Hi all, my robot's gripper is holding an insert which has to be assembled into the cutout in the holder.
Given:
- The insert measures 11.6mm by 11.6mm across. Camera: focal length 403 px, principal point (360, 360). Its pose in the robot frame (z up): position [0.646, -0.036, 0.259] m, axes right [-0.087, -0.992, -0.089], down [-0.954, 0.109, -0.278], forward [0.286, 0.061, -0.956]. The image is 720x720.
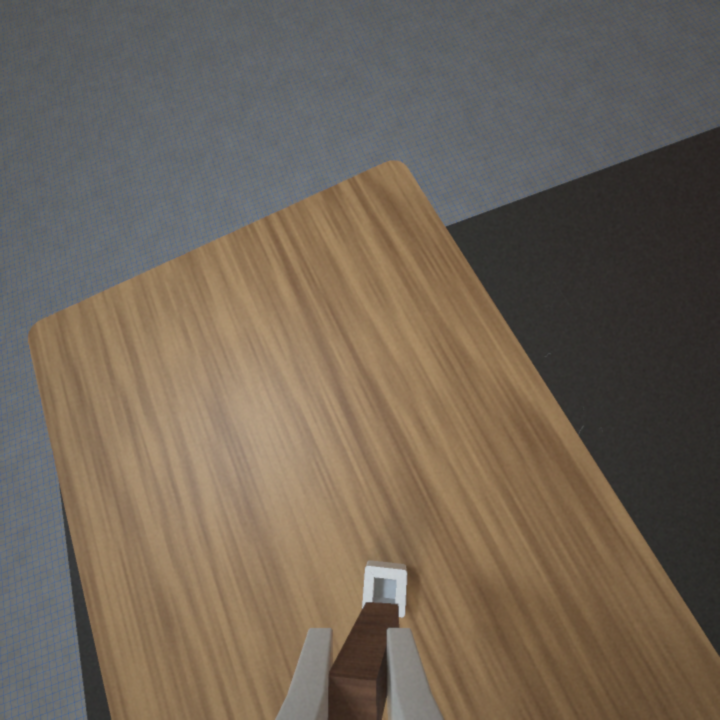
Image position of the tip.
(382, 621)
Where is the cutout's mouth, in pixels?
(384, 591)
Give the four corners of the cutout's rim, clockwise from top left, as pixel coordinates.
(374, 577), (396, 579), (395, 605), (372, 602)
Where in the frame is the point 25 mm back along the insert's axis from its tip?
(370, 654)
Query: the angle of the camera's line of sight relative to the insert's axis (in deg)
21°
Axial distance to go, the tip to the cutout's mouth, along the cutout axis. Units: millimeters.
Unclear when looking along the axis: probably 67 to 93 mm. A look from the side would settle it.
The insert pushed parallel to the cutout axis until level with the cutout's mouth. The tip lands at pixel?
(387, 569)
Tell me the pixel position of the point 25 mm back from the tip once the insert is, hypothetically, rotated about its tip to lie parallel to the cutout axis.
(379, 650)
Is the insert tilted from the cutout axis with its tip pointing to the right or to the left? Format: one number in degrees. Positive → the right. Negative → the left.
6
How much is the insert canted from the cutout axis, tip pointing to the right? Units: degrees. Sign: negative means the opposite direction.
6
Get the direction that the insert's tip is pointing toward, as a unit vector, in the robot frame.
[0.03, -0.11, -0.99]
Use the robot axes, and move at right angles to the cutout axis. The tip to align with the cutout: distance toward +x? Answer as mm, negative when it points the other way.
-10.4
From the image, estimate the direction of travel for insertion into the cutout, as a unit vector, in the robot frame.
[0.00, 0.00, -1.00]
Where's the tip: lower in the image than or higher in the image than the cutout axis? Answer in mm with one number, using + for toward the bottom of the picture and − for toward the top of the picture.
-10.6
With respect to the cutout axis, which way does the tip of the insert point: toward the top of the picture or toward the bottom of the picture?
Up
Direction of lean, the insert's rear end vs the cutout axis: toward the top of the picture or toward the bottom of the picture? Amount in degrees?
Down, 3°
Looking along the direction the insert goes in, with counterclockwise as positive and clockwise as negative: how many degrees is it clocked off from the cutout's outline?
5°
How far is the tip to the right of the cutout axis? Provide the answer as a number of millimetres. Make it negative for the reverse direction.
2.0
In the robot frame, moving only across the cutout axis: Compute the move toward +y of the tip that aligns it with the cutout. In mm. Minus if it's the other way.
2.9
